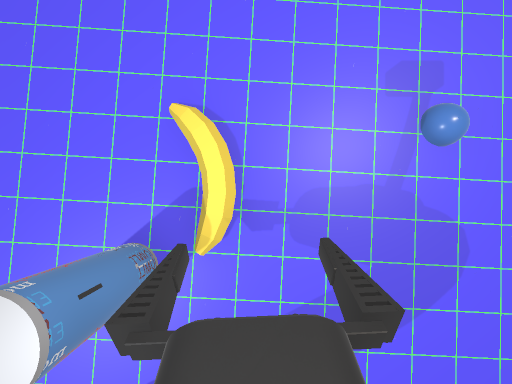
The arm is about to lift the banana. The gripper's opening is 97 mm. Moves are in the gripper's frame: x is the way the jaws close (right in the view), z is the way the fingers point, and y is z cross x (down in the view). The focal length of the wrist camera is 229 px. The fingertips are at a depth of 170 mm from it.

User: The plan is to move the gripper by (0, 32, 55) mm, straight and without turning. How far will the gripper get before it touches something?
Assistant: About 54 mm

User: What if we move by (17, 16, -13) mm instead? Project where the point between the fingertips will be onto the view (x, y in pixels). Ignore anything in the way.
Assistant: (278, 277)

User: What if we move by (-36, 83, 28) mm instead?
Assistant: (220, 294)

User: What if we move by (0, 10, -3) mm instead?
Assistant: (254, 261)

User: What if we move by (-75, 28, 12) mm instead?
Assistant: (165, 267)

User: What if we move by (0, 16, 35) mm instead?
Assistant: (253, 236)

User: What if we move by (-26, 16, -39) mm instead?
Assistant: (214, 313)

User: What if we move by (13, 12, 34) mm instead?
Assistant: (267, 232)

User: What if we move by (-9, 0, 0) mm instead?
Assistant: (241, 249)
